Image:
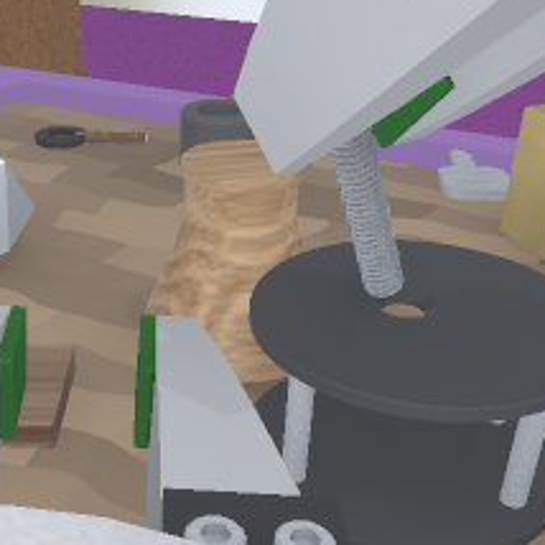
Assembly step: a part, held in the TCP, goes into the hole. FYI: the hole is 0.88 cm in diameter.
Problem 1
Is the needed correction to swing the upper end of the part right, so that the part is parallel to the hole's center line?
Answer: yes
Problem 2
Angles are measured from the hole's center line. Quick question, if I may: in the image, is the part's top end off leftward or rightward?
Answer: It is off 14° leftward.
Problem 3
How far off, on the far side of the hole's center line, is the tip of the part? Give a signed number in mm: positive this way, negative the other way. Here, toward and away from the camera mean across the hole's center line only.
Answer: 3.6
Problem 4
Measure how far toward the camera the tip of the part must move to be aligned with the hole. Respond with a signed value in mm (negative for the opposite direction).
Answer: 3.6
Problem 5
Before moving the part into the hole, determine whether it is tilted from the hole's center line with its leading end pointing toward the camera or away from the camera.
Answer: away
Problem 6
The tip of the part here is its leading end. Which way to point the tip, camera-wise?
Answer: Toward the camera.
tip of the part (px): x=384, y=284
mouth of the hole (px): x=405, y=302
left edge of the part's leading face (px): x=365, y=284
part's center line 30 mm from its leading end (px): x=357, y=170
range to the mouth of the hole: 18.9 cm
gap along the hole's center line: 1.7 mm
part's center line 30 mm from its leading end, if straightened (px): x=404, y=139
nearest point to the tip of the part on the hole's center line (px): x=406, y=295
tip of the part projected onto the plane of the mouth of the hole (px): x=383, y=291
